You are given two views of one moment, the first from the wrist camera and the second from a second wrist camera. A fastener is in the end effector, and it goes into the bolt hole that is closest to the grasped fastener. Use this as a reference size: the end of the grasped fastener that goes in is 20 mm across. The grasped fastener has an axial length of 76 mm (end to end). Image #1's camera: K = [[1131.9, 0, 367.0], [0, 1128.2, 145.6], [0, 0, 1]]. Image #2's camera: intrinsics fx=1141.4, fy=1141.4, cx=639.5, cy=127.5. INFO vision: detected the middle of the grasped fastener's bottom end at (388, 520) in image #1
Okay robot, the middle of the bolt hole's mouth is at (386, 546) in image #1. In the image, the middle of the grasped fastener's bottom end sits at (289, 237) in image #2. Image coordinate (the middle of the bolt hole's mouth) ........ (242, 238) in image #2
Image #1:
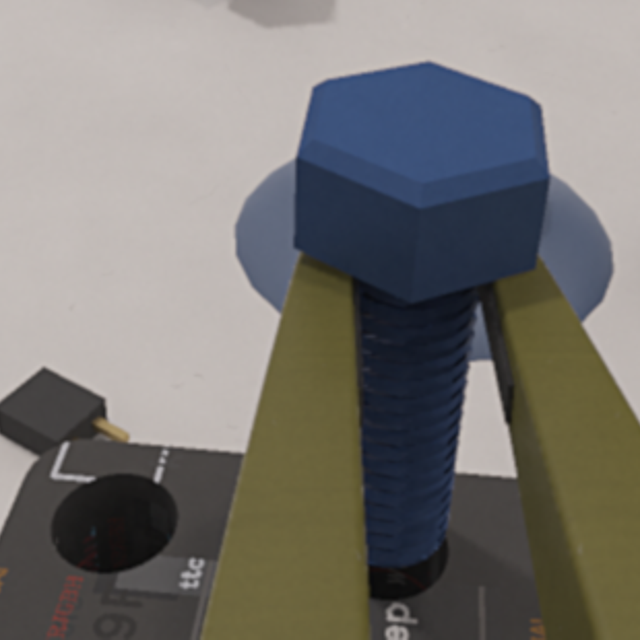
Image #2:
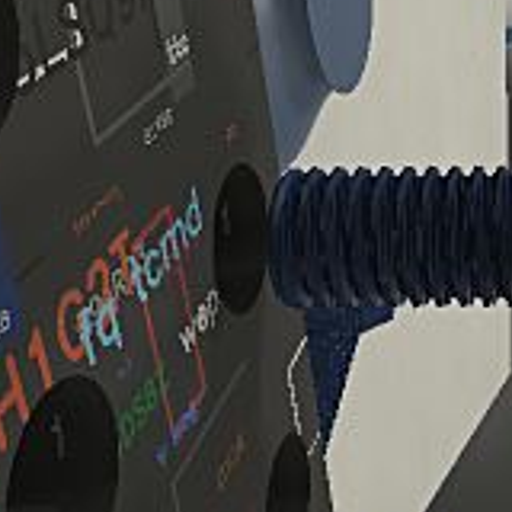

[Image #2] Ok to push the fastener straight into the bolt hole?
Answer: Yes. It's lined up and straight, so guide it straight in.
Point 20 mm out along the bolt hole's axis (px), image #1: (393, 461)
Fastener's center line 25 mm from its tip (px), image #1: (398, 408)
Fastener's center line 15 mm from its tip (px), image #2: (397, 236)
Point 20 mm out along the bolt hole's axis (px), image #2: (386, 236)
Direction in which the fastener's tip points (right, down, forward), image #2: [-1.00, 0.01, 0.02]
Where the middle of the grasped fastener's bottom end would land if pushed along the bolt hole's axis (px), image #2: (242, 238)
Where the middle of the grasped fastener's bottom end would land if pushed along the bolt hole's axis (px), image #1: (385, 546)
